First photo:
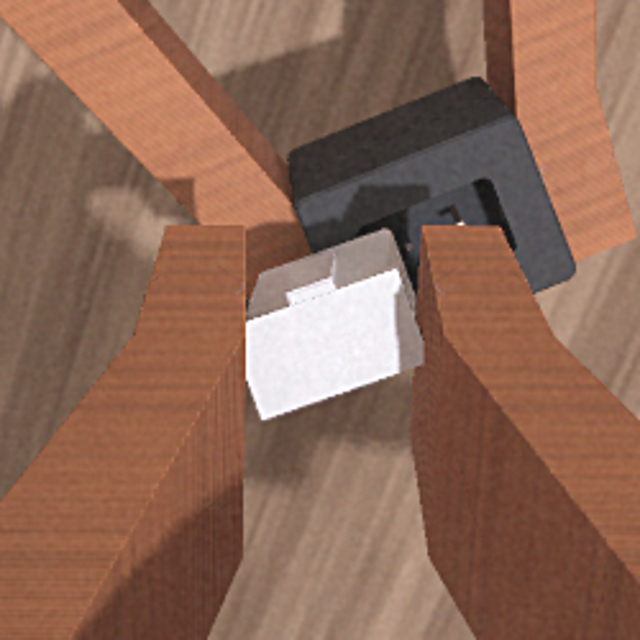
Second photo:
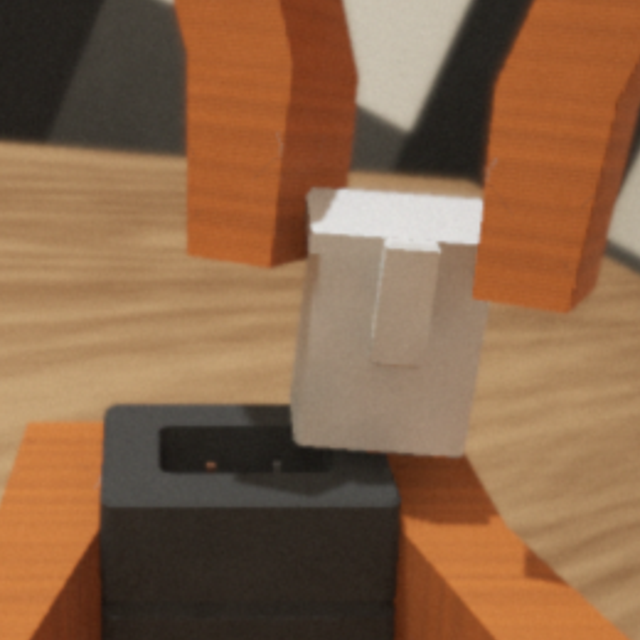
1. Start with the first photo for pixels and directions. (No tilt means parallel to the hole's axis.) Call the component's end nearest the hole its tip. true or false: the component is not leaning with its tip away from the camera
false
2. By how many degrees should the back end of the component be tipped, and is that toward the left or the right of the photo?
4°, toward the right.
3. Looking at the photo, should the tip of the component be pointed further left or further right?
It should be pointed further left.
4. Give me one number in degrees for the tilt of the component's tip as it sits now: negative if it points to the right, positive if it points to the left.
-4°
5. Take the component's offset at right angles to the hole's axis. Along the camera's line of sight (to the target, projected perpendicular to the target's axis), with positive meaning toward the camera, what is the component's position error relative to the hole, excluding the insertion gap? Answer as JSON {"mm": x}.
{"mm": -0.7}
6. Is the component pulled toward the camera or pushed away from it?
pushed
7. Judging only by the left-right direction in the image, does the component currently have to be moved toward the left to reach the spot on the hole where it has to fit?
No
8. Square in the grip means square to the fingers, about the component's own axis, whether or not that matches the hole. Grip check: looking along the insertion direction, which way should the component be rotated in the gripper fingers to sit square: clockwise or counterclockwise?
Clockwise
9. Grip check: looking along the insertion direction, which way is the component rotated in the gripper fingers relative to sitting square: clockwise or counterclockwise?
Counterclockwise
